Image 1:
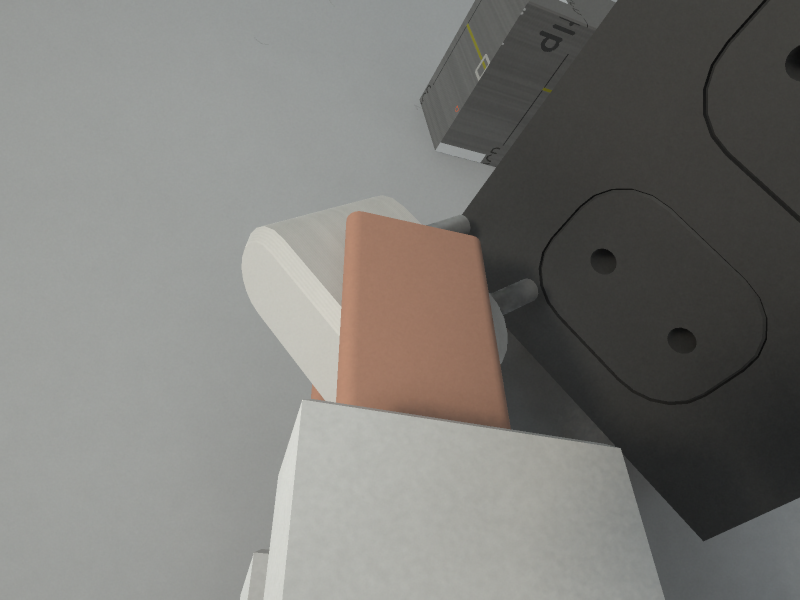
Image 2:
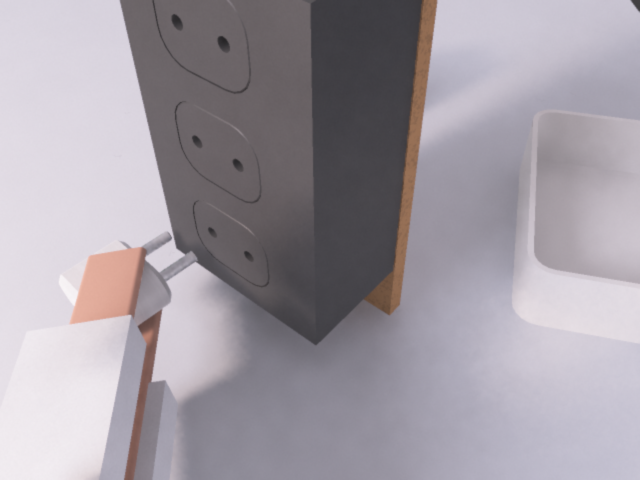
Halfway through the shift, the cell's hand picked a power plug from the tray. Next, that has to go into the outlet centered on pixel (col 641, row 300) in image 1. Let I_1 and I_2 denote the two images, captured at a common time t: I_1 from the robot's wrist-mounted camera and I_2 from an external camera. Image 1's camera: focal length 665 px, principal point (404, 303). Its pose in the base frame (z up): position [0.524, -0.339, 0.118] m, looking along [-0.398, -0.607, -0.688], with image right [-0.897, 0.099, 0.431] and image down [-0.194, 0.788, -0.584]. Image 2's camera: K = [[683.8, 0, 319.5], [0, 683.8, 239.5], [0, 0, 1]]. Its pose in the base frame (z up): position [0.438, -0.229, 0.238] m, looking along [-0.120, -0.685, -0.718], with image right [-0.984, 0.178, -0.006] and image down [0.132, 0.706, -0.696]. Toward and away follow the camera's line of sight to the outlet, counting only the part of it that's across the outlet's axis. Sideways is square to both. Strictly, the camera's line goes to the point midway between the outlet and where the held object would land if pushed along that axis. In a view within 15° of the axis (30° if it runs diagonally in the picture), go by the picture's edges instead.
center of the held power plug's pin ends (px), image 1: (496, 256)
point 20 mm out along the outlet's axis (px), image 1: (592, 345)
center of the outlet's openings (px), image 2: (230, 244)
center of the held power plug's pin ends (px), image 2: (181, 244)
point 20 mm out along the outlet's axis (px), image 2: (190, 275)
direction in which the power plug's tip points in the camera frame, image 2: [0.74, -0.54, 0.41]
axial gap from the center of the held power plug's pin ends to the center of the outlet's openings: 4.7 mm
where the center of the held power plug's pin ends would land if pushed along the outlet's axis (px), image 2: (190, 238)
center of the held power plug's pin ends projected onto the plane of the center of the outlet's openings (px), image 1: (508, 248)
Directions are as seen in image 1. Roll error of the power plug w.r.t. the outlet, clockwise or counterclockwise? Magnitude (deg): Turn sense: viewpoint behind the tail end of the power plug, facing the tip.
9 deg counterclockwise
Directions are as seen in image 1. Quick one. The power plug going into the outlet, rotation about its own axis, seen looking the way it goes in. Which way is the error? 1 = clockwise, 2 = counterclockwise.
2
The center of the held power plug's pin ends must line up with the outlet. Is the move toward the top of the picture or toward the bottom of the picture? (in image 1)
down
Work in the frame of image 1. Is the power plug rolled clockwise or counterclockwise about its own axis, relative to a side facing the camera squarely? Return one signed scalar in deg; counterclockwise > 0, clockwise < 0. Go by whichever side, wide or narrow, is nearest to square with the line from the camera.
33
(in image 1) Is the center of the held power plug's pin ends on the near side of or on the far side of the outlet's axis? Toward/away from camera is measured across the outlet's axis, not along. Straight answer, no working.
far side
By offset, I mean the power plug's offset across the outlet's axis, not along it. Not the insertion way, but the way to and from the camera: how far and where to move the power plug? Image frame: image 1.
16.2 mm closer to the camera
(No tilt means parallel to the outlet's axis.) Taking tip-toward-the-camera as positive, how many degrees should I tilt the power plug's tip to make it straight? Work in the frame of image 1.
-5 degrees
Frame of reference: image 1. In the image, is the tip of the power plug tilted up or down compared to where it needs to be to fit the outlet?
down
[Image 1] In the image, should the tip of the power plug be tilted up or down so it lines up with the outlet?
up
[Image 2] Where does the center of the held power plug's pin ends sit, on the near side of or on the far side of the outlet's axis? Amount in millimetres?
25.0 mm to the far side
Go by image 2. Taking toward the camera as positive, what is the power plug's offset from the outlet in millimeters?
-25.0 mm
